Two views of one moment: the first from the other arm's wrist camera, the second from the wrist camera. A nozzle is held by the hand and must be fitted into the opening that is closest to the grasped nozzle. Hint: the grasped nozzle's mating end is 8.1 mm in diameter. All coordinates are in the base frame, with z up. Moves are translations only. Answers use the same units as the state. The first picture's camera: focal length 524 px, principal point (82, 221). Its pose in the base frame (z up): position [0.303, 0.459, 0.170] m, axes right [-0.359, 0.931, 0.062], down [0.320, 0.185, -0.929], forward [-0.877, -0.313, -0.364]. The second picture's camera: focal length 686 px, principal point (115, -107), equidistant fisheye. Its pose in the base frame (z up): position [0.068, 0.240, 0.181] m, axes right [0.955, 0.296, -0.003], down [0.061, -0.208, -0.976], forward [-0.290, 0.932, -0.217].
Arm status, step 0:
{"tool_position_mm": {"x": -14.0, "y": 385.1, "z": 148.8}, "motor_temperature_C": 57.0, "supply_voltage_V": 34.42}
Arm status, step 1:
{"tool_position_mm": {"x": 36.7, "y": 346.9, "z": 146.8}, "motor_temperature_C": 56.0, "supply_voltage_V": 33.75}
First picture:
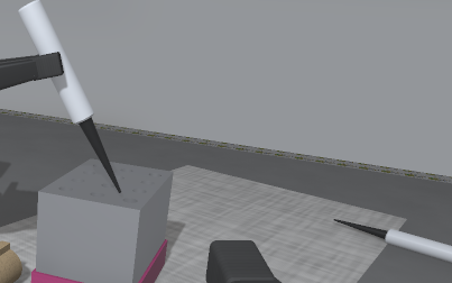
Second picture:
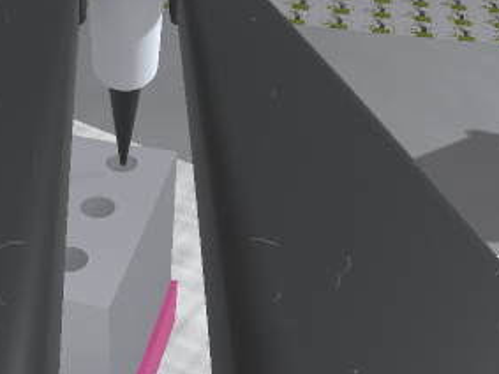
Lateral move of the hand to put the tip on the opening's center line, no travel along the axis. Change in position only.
{"x": -2.1, "y": 5.8, "z": 0.0}
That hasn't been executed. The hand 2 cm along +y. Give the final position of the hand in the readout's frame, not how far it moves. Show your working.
Now at {"x": 36.7, "y": 346.9, "z": 146.8}
Move by {"x": 0.0, "y": 20.0, "z": 0.0}
x: 36.7 + 0.0 = 36.7
y: 346.9 + 20.0 = 366.9
z: 146.8 + 0.0 = 146.8
Answer: {"x": 36.7, "y": 366.9, "z": 146.8}
